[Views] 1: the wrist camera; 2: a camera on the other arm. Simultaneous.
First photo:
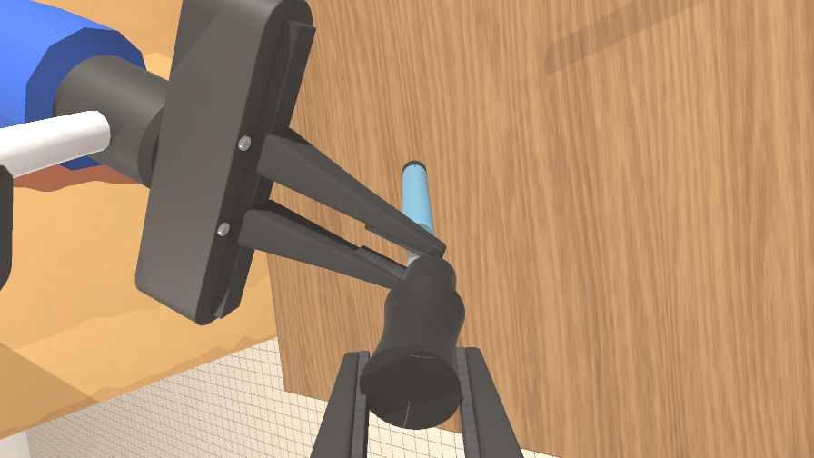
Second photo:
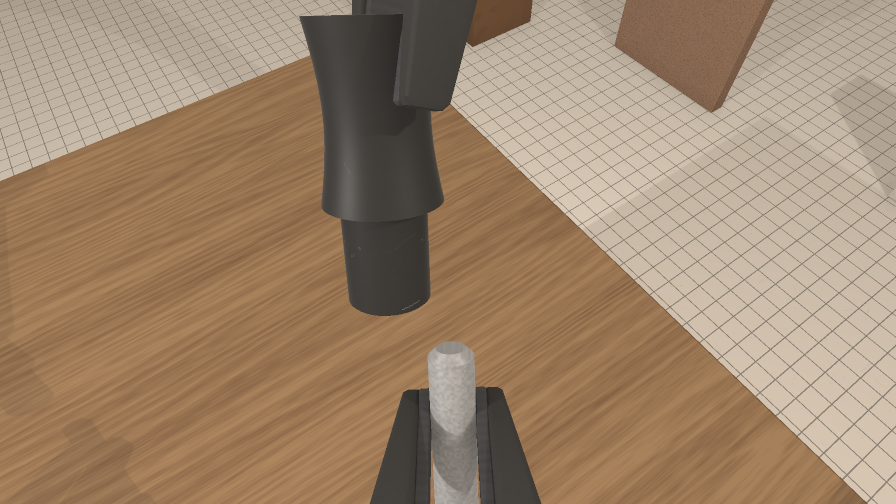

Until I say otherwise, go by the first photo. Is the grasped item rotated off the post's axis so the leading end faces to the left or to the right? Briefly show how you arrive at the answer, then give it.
Leading end at [430, 278]
30 mm back along its center line: [419, 338]
If it were straight, that would be at [436, 342]
The difference has a component of 17.2 px to the left
At about 4.27 px/mm, that's 17.2 / 4.27 = 4.0 mm
Its rear end leans asin(4.0 / 30) = 8° that way, so its leading end points to the right
Answer: Right
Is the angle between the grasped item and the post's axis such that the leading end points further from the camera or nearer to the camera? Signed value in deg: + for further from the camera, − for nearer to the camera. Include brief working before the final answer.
Leading end at [430, 278]
30 mm back along its center line: [419, 338]
If it were straight, that would be at [436, 342]
The difference has a component of 4.8 px nearer to the camera
At about 3.49 px/mm, that's 4.8 / 3.49 = 1.4 mm
Its rear end leans asin(1.4 / 30) = 3° that way, so its leading end points further from the camera
Answer: 3
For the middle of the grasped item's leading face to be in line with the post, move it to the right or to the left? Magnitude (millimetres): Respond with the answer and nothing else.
Left, 2.9 mm
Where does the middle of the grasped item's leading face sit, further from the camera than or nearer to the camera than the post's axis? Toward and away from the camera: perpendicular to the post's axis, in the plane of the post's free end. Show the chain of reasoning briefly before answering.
The first photo: leading end at [430, 278], post at [421, 288]
The second photo: leading end at [390, 296], post at [450, 347]
Let g be the gap along the axis, d the offset away from the first photo's camera, and s the offset to the right in the first photo
s ≈ 2.9 mm
In the first photo it looks -2.9 mm out along the axis: 0.52 g + 0.85 d - 0.01 s = -2.9
In the second photo it looks 9.7 mm out along the axis: 0.9 g + 0.18 d + 0.39 s = 9.7
Solving: g = 11.6 mm, d = -10.5 mm
Answer: Nearer
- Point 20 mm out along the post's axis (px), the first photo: [424, 326]
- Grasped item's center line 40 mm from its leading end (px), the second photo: [374, 68]
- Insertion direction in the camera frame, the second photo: [0.04, 0.96, 0.26]
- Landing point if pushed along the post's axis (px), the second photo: [394, 353]
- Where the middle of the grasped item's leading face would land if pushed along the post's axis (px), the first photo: [428, 259]
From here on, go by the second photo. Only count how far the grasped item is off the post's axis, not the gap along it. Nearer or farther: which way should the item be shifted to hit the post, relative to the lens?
Farther
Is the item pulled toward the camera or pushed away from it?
pulled
